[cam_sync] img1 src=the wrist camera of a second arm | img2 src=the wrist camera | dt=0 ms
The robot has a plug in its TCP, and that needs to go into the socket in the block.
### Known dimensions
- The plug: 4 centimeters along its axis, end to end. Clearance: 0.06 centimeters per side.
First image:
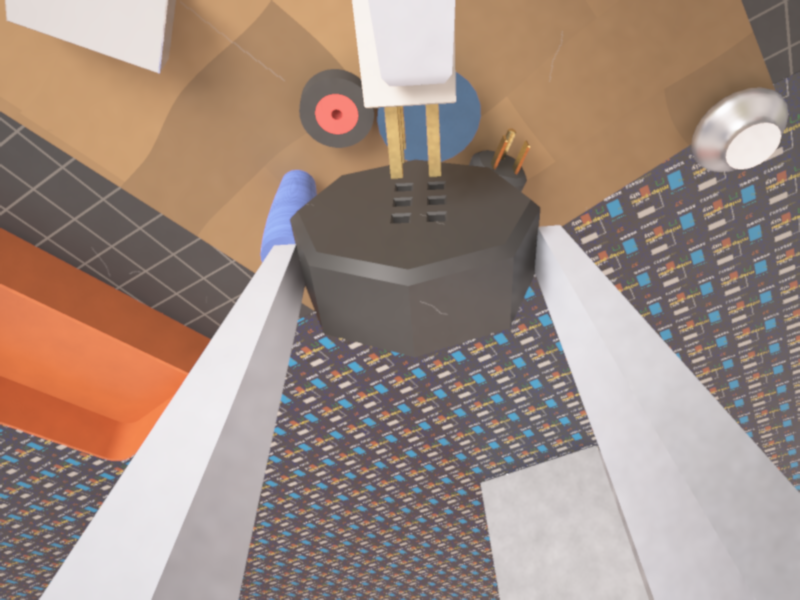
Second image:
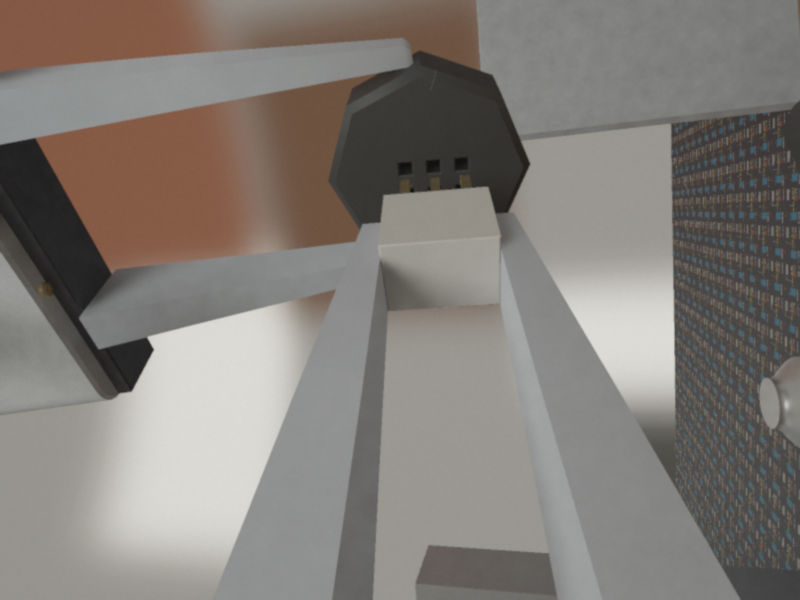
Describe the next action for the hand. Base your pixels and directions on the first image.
It's lined up and straight, so guide it straight in.
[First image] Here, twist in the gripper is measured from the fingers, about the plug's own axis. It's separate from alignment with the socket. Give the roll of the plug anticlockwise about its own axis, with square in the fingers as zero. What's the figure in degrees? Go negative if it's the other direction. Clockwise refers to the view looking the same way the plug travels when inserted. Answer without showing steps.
0
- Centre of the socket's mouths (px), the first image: [419, 201]
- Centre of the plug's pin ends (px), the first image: [417, 160]
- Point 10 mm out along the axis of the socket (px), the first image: [417, 160]
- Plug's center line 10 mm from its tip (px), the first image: [414, 114]
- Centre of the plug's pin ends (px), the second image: [435, 195]
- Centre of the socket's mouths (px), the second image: [434, 180]
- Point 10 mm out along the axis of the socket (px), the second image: [435, 195]
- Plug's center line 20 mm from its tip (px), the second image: [438, 230]
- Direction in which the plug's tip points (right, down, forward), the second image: [0.01, -0.58, 0.81]
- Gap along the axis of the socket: 10.0 mm
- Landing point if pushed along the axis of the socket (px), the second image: [434, 180]
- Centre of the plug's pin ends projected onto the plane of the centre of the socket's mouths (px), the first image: [419, 201]
